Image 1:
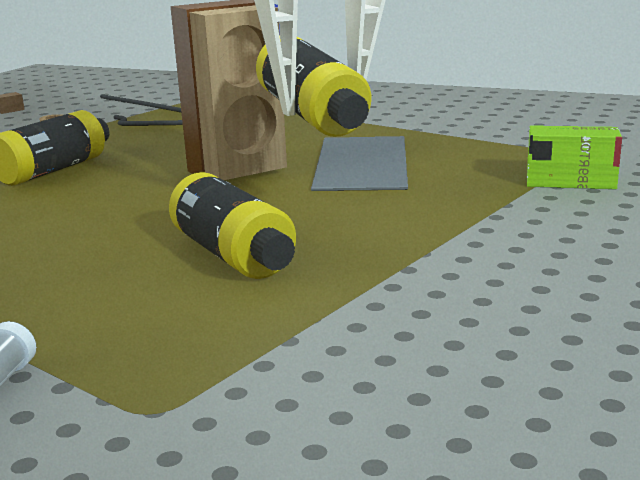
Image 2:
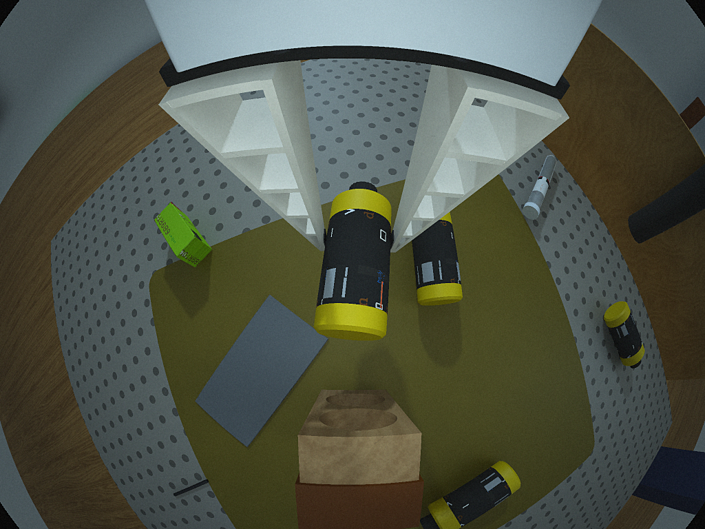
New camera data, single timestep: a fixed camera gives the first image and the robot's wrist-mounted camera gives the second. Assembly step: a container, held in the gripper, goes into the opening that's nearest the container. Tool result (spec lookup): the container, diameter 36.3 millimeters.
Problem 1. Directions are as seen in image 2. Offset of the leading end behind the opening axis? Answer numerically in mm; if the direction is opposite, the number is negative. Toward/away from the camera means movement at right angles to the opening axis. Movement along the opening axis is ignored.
-0.4
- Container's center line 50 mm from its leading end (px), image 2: (358, 246)
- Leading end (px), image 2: (349, 335)

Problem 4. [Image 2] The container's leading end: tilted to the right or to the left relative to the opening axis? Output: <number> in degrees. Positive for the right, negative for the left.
-5

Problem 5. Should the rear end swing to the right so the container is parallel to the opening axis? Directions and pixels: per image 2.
No
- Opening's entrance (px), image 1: (245, 56)
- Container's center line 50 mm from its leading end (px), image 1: (319, 89)
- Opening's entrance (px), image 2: (358, 417)
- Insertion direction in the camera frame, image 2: [0.00, 0.96, -0.28]

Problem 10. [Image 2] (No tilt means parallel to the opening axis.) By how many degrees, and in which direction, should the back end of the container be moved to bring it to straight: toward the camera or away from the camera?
7°, toward the camera

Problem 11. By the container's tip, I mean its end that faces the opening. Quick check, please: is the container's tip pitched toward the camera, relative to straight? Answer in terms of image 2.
Yes
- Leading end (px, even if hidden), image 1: (283, 64)

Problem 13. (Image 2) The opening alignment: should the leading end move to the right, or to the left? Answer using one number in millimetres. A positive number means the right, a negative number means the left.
4.5

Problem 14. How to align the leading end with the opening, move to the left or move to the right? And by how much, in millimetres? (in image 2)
Right, 4.5 mm
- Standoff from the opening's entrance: 42.6 mm
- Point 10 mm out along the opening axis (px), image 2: (358, 399)
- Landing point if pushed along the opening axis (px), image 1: (251, 55)
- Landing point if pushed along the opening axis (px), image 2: (349, 418)
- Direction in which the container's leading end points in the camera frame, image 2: [-0.09, 0.91, -0.40]

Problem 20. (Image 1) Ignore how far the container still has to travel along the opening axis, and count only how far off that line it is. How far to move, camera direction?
4.1 mm toward the camera.

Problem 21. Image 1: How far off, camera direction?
4.1 mm too far from the camera.
